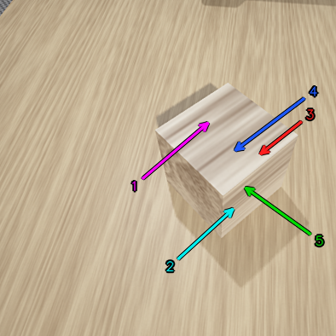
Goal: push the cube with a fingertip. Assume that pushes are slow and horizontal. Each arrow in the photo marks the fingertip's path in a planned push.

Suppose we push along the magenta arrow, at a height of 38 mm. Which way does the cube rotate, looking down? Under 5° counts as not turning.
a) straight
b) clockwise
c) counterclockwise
b
